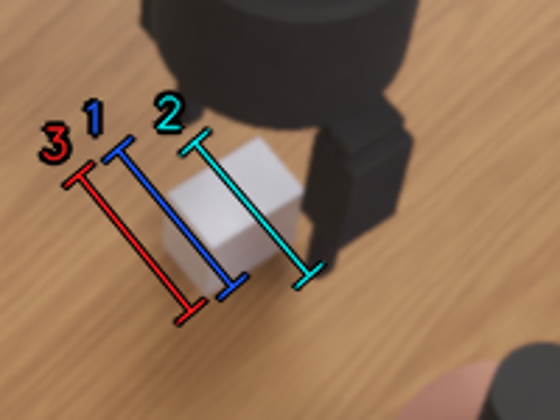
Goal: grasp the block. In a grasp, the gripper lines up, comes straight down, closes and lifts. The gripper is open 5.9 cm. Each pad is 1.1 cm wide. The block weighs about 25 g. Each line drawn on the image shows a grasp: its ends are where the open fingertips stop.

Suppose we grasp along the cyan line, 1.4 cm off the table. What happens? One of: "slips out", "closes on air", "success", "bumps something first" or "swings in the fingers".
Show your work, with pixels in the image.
Open fingertips: (194, 142) and (309, 275)
Way in: clear.
The fingers overlap it by 1.9 cm from their tips.
Width at the pads: 2.2 cm
Once gripped, the pads press on it head-on.
Weight: about 25 g
Center of mass: (232, 217), 0.8 cm horizontally from the middle of where it's gripped
The pads can hold that.
Answer: success
